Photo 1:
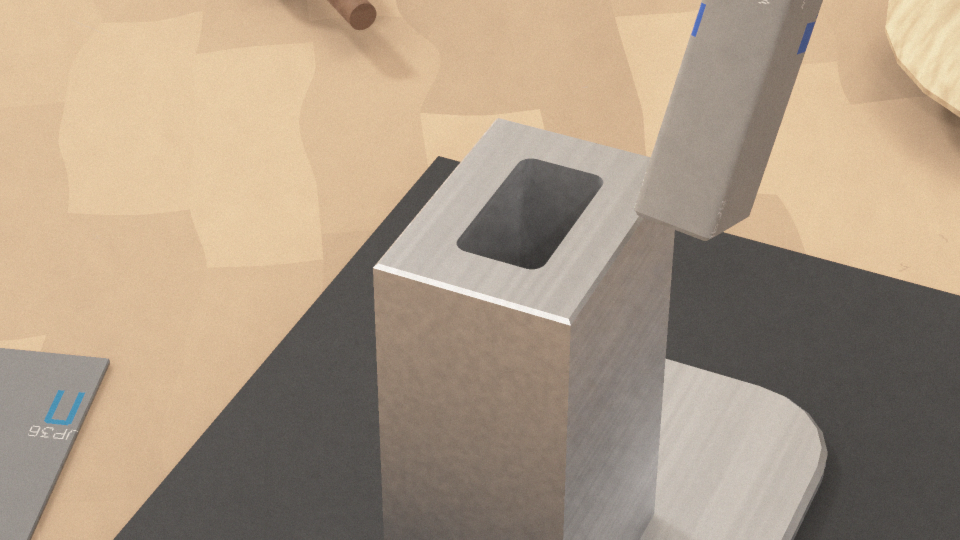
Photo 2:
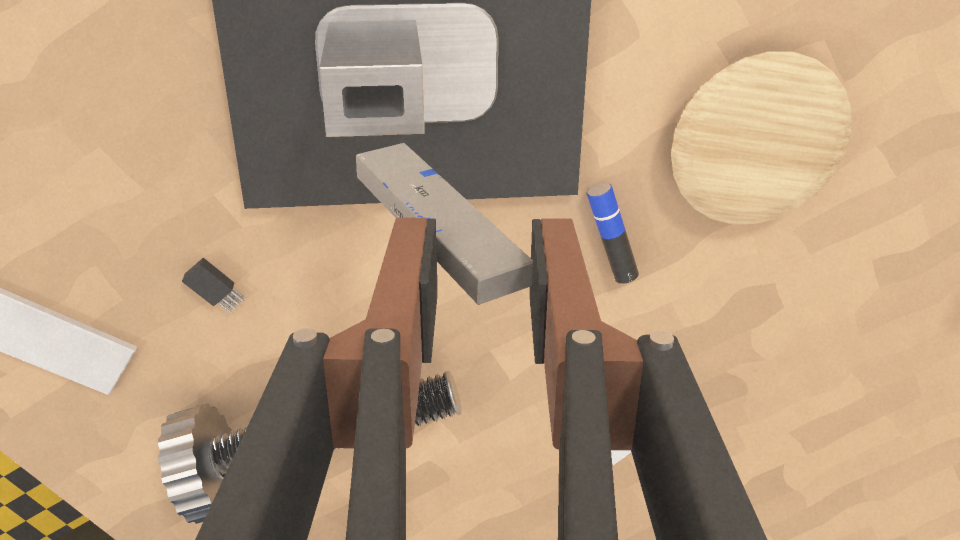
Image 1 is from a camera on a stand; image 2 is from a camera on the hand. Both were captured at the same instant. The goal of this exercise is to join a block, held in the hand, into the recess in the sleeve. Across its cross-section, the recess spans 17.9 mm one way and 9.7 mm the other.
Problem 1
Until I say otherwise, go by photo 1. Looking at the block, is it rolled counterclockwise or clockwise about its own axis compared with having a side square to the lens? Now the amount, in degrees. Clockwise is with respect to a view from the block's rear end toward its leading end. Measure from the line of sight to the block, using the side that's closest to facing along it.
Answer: 11.8° clockwise
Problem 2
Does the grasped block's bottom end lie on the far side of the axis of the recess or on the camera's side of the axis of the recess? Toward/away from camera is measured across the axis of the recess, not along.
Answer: camera's side
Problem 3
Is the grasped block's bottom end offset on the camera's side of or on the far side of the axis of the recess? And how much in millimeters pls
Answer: 4.8 mm to the camera's side
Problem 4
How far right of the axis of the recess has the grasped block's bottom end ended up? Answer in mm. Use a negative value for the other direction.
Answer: 16.2
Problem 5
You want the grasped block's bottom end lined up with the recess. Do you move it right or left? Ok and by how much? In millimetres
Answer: 16.2 mm left
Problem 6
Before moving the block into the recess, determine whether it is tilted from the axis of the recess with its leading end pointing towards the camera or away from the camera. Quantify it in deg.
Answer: 22.4° towards
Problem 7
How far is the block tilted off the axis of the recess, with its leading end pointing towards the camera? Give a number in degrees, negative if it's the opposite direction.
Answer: 22.4
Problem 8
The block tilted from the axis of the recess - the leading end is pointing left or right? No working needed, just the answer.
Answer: left
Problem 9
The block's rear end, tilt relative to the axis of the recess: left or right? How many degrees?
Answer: 14.6° right
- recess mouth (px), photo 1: [531, 211]
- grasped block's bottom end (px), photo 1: [691, 216]
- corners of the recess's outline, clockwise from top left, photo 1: [523, 155], [607, 177], [539, 272], [451, 247]
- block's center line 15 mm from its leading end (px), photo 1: [739, 73]
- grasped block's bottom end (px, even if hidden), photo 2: [380, 159]
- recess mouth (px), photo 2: [373, 101]
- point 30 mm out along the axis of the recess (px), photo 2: [372, 139]
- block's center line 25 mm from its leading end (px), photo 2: [420, 198]
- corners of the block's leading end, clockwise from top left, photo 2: [356, 154], [403, 143], [403, 164], [357, 176]
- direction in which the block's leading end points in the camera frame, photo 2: [-0.52, -0.52, 0.67]
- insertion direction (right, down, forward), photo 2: [-0.10, -0.51, 0.86]
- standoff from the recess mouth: 3.8 mm
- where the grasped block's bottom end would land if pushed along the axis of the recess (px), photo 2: [380, 154]
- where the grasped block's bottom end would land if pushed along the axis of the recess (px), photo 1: [689, 247]
